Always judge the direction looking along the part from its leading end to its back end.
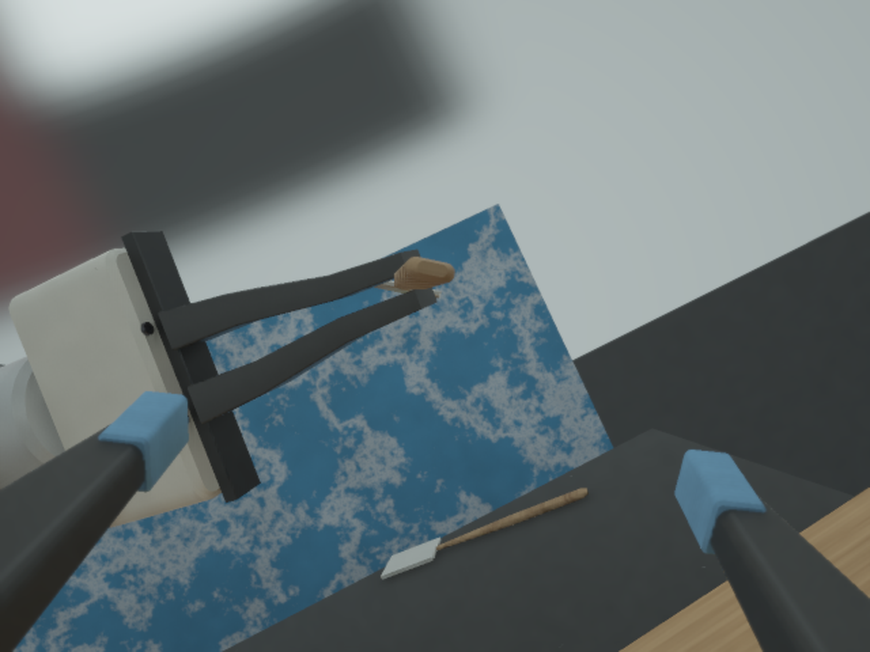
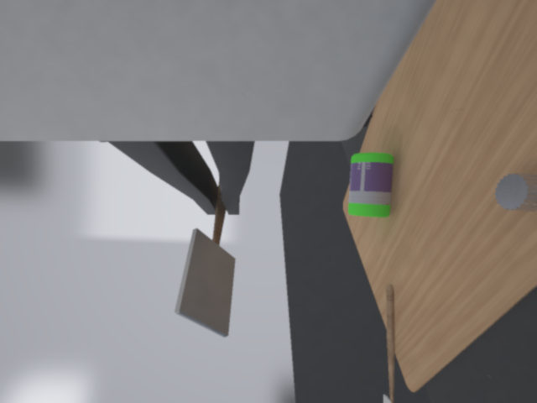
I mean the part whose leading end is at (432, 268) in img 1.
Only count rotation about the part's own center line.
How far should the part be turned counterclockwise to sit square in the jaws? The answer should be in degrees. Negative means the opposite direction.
32
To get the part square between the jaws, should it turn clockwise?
No
